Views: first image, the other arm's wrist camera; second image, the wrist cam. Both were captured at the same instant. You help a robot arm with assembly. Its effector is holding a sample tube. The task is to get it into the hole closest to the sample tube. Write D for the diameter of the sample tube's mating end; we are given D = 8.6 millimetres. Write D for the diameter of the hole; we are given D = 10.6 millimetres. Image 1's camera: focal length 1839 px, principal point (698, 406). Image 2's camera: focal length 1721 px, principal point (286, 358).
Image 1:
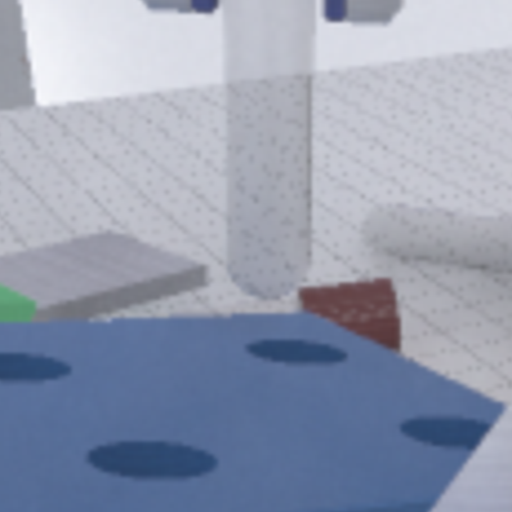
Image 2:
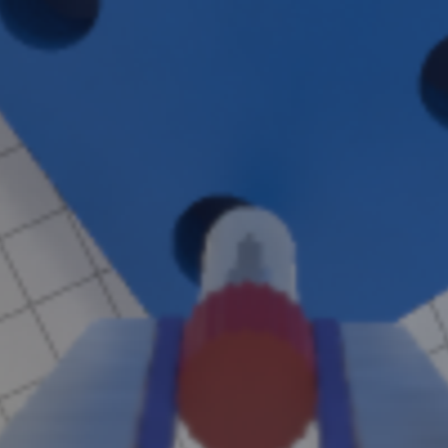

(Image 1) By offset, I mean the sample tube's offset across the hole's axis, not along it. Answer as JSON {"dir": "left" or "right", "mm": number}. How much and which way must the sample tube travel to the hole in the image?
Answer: {"dir": "right", "mm": 3.4}

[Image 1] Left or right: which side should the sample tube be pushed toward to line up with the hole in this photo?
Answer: right

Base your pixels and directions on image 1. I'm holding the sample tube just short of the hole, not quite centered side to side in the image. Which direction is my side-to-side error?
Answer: Leftward.

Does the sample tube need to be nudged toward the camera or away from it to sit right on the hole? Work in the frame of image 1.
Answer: Away from it

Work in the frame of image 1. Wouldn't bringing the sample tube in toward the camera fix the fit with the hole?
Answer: No

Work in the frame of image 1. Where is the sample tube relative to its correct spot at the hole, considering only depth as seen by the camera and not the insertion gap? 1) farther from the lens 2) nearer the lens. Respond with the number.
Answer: 2

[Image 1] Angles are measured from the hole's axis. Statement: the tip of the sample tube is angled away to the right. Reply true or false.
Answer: true

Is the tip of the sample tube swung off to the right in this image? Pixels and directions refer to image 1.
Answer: Yes.

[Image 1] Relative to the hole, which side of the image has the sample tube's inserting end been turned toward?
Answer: Right
